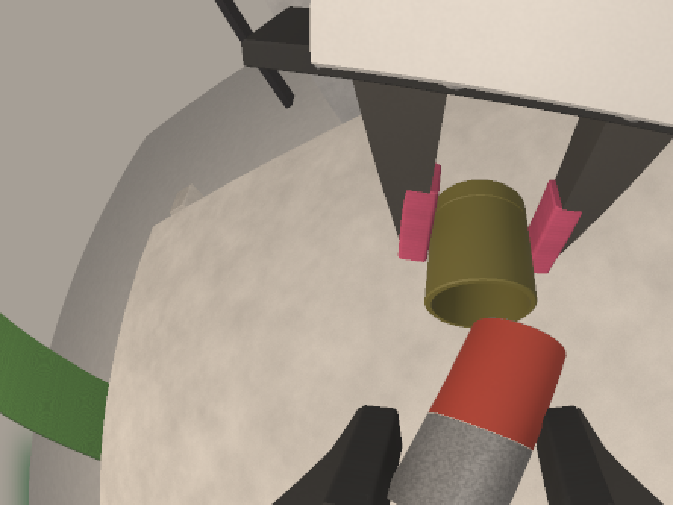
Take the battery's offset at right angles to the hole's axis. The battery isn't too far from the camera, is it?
Yes, it is.
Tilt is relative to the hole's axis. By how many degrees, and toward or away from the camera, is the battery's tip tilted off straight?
3 degrees, away from the camera.
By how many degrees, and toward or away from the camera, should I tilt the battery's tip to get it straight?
3 degrees, toward the camera.
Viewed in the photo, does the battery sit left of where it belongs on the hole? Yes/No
No
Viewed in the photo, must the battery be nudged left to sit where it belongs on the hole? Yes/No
Yes
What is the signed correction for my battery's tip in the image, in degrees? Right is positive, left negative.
-23°
